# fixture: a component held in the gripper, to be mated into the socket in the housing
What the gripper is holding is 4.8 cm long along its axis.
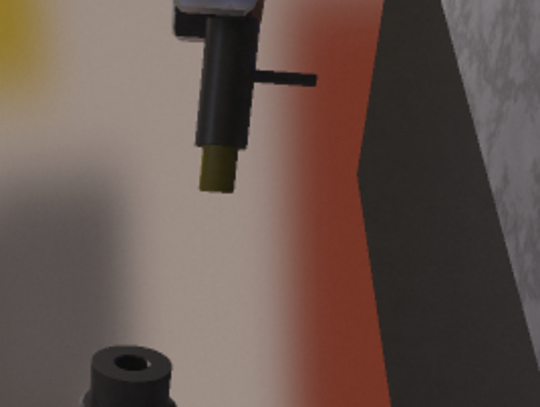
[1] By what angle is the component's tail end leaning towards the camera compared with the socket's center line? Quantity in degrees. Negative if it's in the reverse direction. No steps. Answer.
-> -16
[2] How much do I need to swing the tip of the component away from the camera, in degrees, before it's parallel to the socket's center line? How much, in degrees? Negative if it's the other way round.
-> 16
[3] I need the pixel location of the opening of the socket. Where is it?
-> (131, 362)
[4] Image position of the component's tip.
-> (216, 191)
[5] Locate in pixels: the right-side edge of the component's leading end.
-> (233, 193)
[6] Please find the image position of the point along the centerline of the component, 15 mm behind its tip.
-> (228, 68)
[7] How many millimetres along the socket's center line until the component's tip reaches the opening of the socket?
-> 25.0 mm
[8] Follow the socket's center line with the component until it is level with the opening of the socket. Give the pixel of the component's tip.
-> (194, 367)
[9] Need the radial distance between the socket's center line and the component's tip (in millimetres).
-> 8.9 mm
